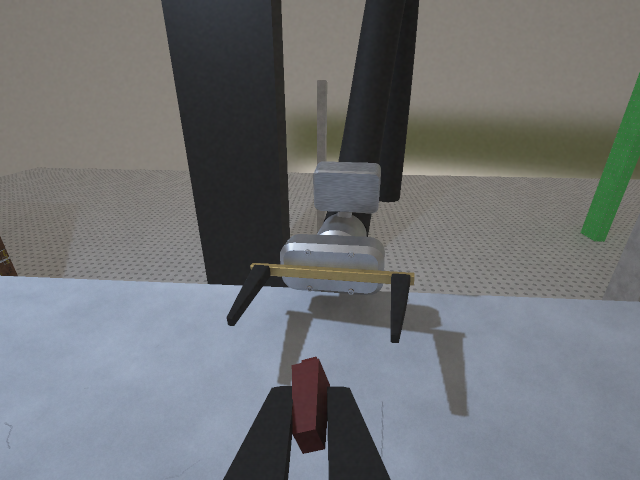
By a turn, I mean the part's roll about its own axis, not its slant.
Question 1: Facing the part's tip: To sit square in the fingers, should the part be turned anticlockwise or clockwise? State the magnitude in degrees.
Anticlockwise, 18 degrees
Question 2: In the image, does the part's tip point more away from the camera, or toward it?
Away
